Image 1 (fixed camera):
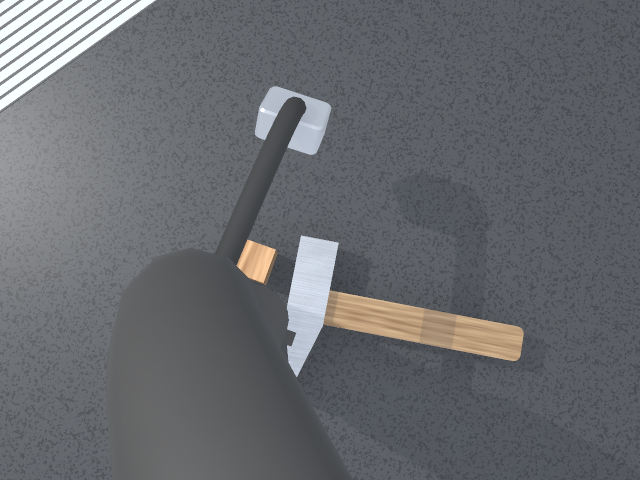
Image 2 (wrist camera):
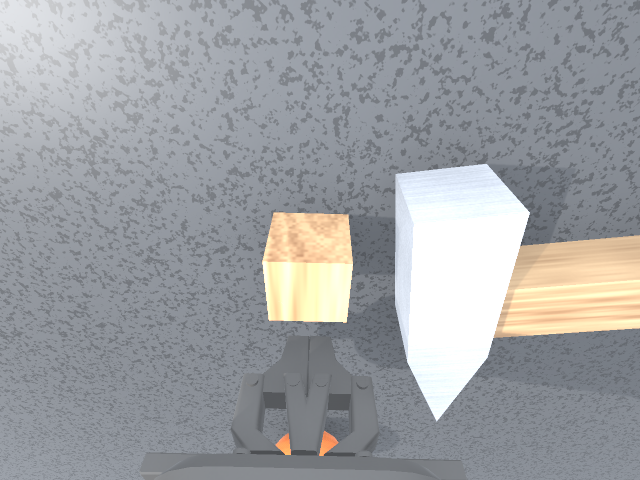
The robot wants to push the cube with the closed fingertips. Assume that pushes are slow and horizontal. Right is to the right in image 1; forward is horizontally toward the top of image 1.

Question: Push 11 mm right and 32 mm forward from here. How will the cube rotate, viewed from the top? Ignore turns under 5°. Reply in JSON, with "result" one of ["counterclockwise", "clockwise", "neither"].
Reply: {"result": "neither"}
